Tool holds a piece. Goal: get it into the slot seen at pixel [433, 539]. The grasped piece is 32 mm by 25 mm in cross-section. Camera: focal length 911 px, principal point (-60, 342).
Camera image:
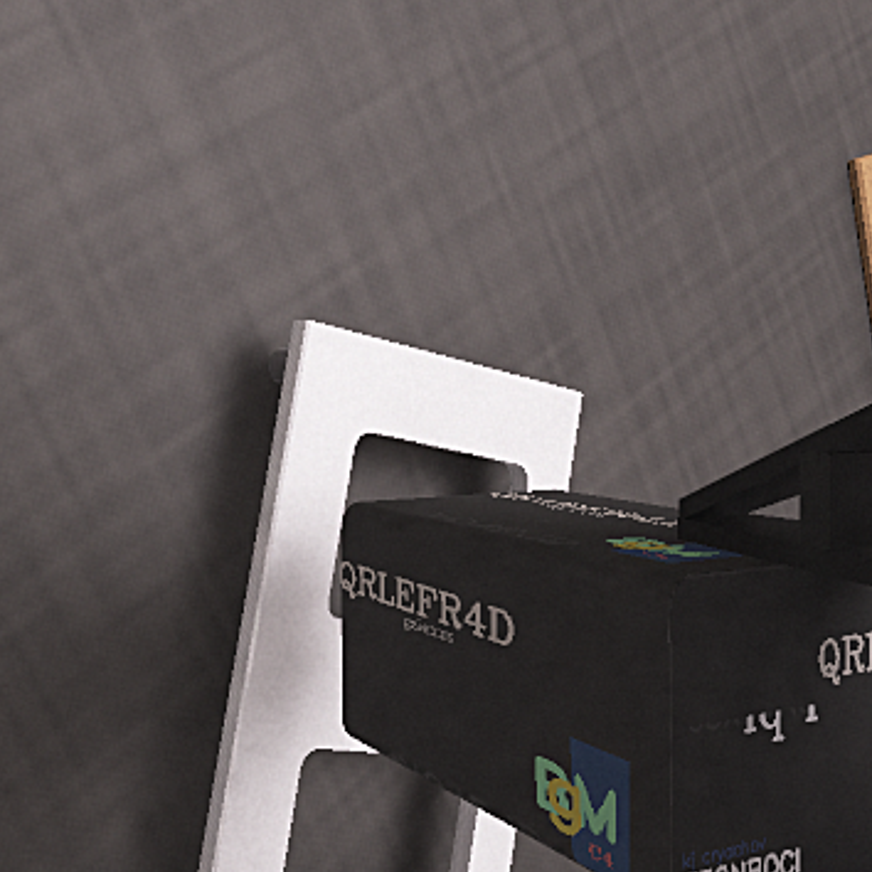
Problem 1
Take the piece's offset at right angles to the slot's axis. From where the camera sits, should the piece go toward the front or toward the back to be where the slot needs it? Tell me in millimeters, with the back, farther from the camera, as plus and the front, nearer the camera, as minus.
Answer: +18.9 mm
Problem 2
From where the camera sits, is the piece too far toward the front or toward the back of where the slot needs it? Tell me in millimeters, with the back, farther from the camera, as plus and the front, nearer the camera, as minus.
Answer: -18.9 mm
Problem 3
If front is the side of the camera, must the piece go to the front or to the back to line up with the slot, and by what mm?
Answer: To the back, 18.9 mm.
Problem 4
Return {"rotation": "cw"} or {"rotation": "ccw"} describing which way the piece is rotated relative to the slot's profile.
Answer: {"rotation": "ccw"}
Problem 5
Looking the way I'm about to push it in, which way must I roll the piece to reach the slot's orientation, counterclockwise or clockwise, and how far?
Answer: Clockwise, 12°.
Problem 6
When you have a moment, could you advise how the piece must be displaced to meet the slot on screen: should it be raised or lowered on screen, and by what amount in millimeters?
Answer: Raised, 7.2 mm
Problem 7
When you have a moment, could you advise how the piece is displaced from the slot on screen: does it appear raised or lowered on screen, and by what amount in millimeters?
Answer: Lowered, 7.2 mm
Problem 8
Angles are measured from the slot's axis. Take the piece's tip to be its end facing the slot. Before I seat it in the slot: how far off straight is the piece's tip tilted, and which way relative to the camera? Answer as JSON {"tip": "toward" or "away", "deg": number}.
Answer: {"tip": "away", "deg": 2}
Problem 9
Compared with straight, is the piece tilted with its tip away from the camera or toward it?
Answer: It's tilted with its tip away from the camera.
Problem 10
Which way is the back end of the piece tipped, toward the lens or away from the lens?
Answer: Toward the lens
